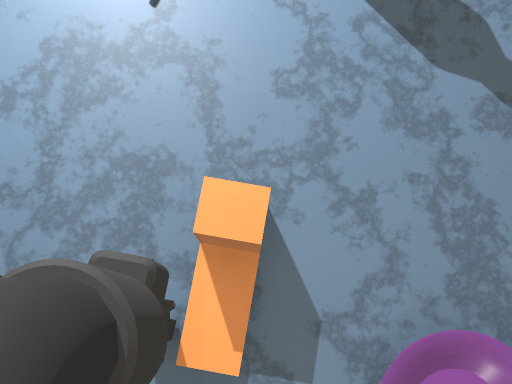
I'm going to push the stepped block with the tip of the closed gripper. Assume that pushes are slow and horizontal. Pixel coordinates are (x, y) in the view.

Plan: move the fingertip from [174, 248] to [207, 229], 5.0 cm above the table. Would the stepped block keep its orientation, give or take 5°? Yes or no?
No
